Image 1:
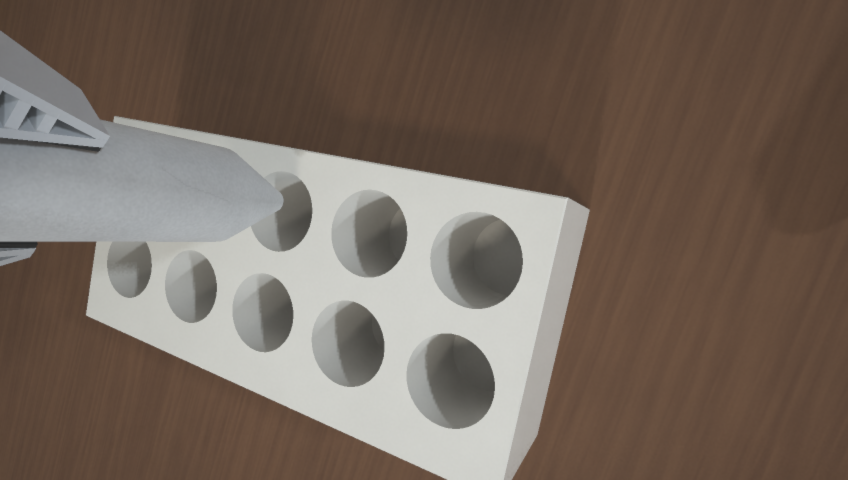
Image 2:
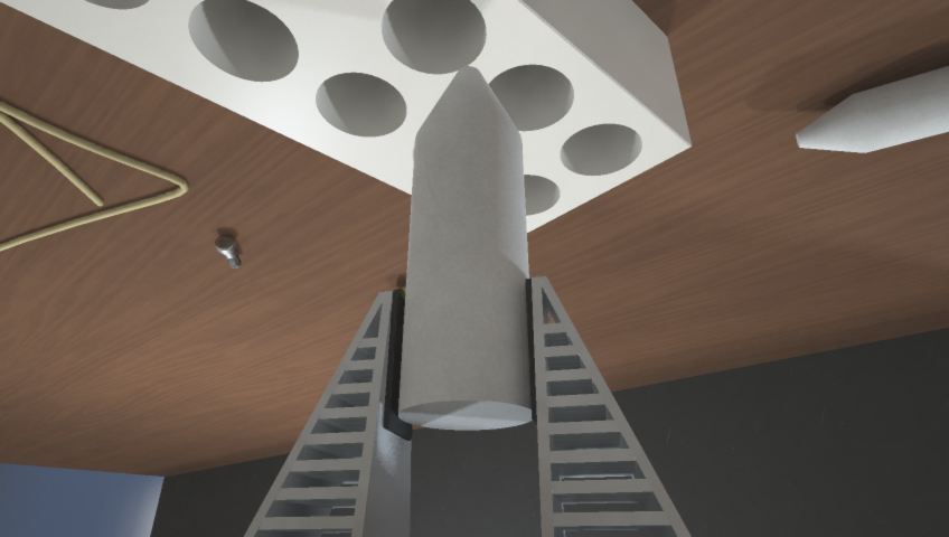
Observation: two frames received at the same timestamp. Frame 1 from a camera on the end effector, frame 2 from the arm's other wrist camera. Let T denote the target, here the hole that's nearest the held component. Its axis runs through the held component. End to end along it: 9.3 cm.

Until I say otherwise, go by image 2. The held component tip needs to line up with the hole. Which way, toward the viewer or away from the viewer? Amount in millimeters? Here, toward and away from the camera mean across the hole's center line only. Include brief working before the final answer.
Image 2: tip at [468, 75], hole at [434, 33]
Image 1: tip at [275, 200], hole at [279, 211]
Let g be the gap along the axis, d the offset away from image 2's camera, and s the offset to the right in image 2
s ≈ 9.9 mm
In image 2 it looks 9.8 mm out along the axis: 0.64 g + 0.77 d - 0.04 s = 9.8
In image 1 it looks 1.6 mm out along the axis: 0.66 g - 0.39 d - 0.65 s = 1.6
Solving: g = 13.4 mm, d = 2.1 mm
Answer: 2.1 mm toward

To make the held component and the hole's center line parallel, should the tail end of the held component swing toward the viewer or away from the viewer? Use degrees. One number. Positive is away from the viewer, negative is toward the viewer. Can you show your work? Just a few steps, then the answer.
Tip at [468, 75]
50 mm back along its center line: [468, 232]
If it were straight, that would be at [468, 232]
The difference has a component of 0.0 px toward the viewer
At about 2.21 px/mm, that's 0.0 / 2.21 = 0.0 mm
Its tail end leans asin(0.0 / 50) = 0° that way
Answer: 0

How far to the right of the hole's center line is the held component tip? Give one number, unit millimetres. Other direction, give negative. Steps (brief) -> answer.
Tip at [468, 75], hole at [434, 33]
Gap along the axis ≈ 13.4 mm
Pushed straight in, it lands at [469, 41]
Its miss has a component of 35.0 px to the right
Scale that way ≈ 3.53 px/mm
Offset = 35.0 / 3.53 = 9.9 mm
Answer: 9.9

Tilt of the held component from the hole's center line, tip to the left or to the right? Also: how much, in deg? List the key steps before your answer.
Tip at [468, 75]
50 mm back along its center line: [468, 232]
If it were straight, that would be at [468, 232]
The difference has a component of 0.0 px to the left
At about 4.27 px/mm, that's 0.0 / 4.27 = 0.0 mm
Its tail end leans asin(0.0 / 50) = 0° that way
Answer: 0 degrees
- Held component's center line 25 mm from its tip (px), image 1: [215, 194]
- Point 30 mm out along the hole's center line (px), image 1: [213, 206]
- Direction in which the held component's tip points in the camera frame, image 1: [0.41, 0.00, 0.91]
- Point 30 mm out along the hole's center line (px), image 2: [430, 115]
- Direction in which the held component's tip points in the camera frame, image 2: [0.00, -0.89, 0.45]
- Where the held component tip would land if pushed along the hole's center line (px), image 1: [301, 203]

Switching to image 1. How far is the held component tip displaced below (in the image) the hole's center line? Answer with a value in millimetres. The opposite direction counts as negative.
-3.5

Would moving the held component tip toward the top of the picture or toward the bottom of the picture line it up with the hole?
Down

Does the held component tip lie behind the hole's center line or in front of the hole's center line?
In front

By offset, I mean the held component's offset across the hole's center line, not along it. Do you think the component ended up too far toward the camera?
Yes
